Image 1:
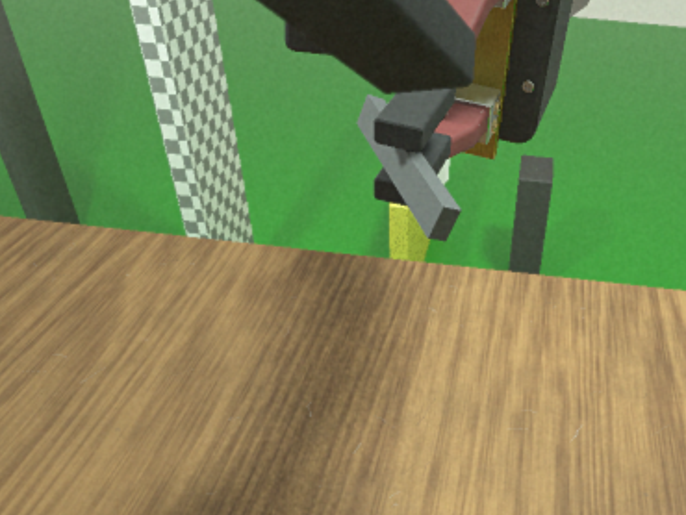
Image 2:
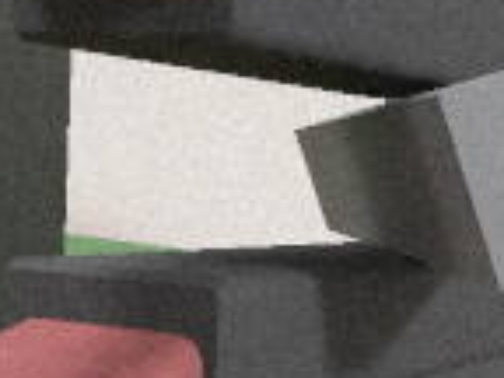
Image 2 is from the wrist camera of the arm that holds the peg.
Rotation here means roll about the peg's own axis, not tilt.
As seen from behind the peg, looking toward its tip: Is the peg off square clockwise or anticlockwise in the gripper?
anticlockwise
